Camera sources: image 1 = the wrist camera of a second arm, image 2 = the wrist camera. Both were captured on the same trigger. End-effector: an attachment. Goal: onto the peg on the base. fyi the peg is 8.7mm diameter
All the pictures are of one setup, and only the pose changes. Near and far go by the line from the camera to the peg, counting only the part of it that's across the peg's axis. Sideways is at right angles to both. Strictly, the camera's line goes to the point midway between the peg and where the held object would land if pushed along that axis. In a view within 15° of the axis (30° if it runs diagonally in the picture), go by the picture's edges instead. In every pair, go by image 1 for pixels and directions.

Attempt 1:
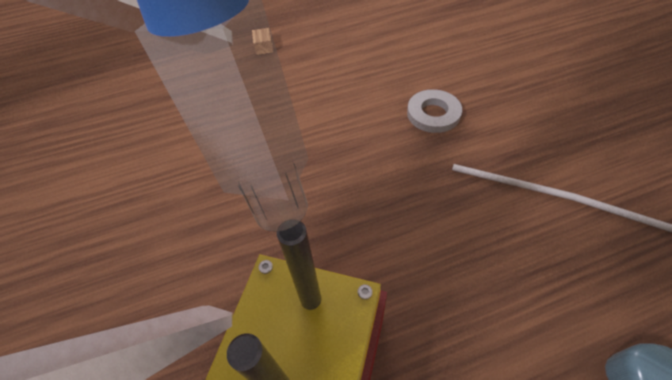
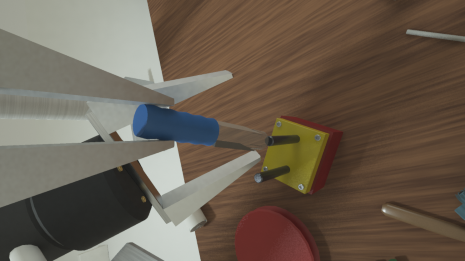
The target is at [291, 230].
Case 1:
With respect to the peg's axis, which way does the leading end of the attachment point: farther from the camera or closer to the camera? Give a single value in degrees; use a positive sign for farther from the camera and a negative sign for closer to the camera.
-9
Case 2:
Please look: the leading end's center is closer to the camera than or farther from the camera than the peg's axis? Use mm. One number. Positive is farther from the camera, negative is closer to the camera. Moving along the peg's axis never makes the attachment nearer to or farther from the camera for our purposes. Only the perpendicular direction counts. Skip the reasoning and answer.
1.2
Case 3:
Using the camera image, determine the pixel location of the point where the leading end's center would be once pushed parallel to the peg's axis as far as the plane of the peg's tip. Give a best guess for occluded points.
[286, 228]
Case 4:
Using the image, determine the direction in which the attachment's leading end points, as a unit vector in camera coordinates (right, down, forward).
[0.17, 0.67, 0.72]

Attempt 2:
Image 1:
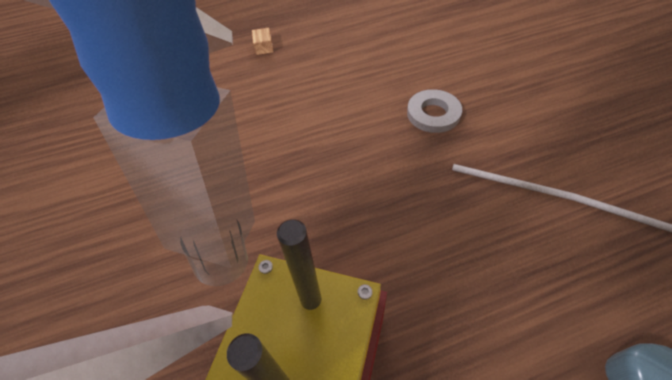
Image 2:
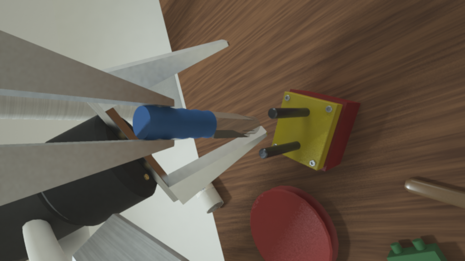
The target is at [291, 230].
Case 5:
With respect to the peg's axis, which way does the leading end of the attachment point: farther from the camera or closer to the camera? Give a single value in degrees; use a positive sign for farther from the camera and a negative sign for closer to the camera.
-1
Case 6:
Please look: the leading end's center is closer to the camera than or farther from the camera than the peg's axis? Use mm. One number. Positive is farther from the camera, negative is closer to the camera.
-0.1
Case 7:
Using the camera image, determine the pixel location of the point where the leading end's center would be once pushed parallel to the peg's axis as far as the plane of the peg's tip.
[221, 263]
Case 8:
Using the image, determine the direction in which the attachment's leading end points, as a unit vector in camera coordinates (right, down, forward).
[-0.05, 0.64, 0.77]

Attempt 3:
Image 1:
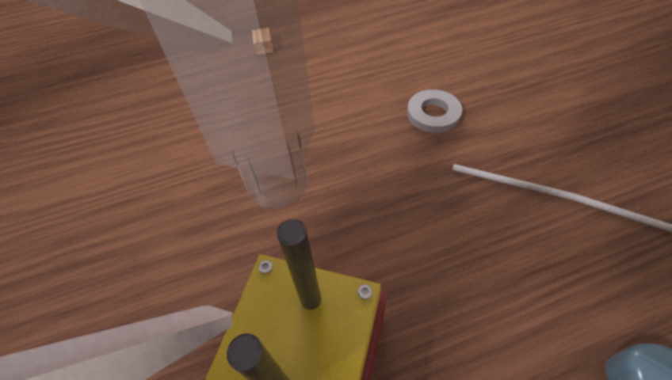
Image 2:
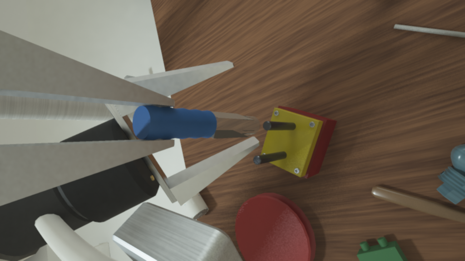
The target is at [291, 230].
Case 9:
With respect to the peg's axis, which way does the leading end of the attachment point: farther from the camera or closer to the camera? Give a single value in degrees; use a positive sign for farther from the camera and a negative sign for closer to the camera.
0
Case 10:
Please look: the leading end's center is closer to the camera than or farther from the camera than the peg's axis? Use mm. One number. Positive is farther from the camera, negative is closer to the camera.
0.0
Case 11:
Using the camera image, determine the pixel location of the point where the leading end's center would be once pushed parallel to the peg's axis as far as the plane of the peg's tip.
[291, 230]
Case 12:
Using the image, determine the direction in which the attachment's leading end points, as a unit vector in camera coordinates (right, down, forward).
[0.05, 0.58, 0.81]

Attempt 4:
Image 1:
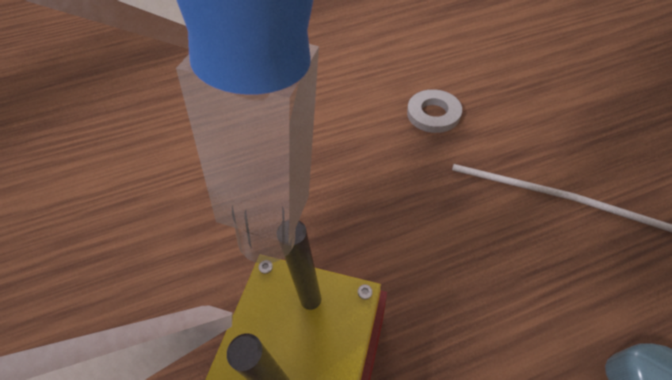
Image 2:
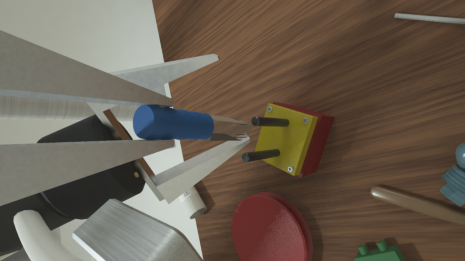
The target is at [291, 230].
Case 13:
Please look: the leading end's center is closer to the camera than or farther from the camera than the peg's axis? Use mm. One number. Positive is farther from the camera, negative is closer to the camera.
-5.2
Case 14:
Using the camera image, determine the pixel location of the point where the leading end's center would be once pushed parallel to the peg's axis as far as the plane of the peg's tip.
[272, 254]
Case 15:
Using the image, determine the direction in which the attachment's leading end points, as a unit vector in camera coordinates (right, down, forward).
[-0.09, 0.61, 0.78]
